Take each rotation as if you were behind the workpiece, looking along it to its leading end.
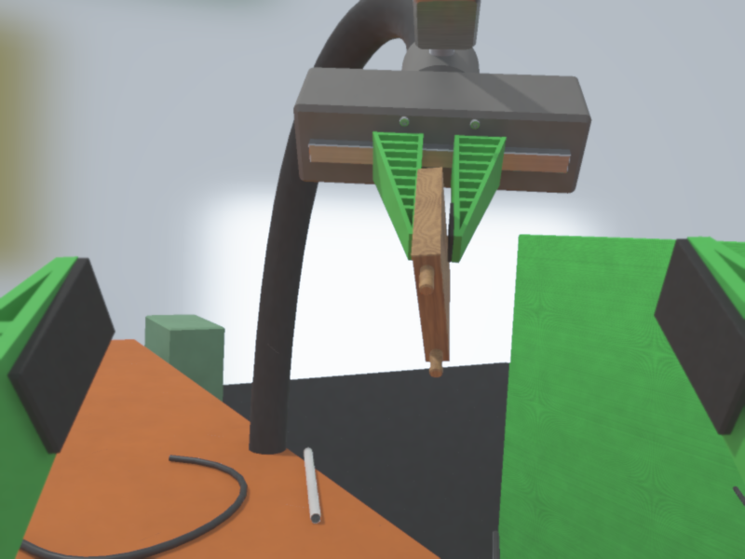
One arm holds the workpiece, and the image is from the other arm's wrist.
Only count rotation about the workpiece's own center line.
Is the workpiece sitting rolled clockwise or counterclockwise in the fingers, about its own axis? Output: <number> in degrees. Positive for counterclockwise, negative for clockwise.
-8
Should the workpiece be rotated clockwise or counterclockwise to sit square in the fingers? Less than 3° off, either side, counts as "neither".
counterclockwise
